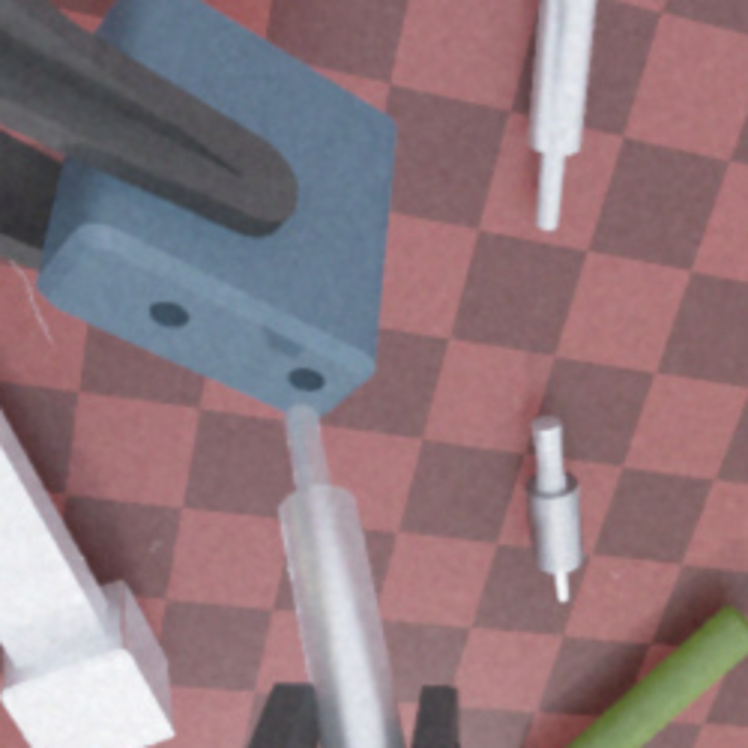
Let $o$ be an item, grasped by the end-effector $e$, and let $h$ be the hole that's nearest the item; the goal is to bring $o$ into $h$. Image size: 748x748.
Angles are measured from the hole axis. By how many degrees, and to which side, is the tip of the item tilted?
14° to the left
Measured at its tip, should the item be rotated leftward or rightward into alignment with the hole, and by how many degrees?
Rightward, 14°
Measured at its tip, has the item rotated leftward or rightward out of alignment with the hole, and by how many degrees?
Leftward, 14°
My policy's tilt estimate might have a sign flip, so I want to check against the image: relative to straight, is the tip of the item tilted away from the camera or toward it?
The tip is tilted away from the camera.
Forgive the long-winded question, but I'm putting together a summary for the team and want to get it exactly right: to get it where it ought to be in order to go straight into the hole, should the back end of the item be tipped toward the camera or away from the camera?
Away
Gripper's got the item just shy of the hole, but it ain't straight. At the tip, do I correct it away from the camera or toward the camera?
Toward
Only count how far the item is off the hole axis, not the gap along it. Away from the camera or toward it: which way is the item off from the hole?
toward
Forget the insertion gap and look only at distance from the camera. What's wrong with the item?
Too close to the camera.
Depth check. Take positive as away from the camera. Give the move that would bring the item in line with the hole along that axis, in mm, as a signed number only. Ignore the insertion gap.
+1.4
